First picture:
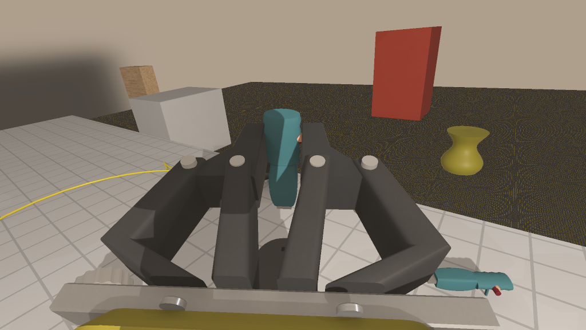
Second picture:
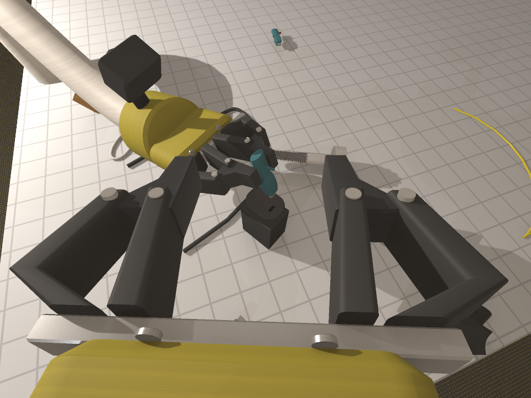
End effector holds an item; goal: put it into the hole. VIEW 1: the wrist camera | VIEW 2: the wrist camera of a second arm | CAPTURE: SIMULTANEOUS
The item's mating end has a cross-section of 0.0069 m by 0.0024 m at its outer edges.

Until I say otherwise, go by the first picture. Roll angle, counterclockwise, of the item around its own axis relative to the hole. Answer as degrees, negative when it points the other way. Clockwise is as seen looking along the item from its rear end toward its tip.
3.2

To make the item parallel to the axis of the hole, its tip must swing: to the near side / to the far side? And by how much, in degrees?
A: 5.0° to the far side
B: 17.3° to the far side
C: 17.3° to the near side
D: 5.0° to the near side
C

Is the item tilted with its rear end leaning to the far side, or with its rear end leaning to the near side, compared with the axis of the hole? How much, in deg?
17.3° to the near side
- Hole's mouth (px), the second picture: [271, 208]
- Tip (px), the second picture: [272, 194]
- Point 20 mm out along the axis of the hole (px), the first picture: [285, 216]
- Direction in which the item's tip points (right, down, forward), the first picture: [0.00, 0.74, 0.67]
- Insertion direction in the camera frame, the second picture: [-0.02, 0.50, 0.87]
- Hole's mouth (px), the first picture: [288, 249]

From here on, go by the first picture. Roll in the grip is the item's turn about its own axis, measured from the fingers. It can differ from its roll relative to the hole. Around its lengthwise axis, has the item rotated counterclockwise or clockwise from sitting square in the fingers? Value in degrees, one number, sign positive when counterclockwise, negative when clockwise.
0.1
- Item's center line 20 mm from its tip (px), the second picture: [267, 180]
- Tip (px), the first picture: [284, 207]
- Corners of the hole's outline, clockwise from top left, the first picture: [281, 246], [296, 247], [295, 251], [280, 251]

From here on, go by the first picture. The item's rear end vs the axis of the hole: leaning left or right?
Right

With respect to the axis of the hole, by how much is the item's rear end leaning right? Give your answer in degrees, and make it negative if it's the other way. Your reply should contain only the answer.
2.8
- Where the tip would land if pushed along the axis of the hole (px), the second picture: [271, 208]
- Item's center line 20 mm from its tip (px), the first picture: [283, 176]
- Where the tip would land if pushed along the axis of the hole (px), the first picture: [288, 249]
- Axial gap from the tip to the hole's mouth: 25.6 mm
